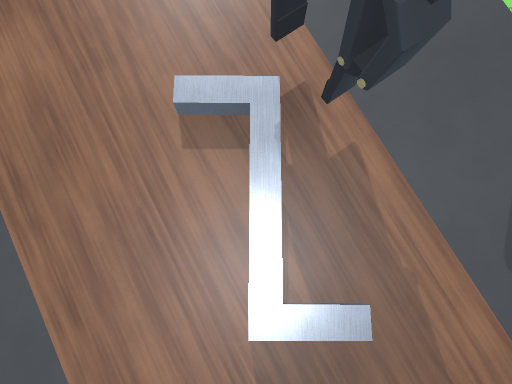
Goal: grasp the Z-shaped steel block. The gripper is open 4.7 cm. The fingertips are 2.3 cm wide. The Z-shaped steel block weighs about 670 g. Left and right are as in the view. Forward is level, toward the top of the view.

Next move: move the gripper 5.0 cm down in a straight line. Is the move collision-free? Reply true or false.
false
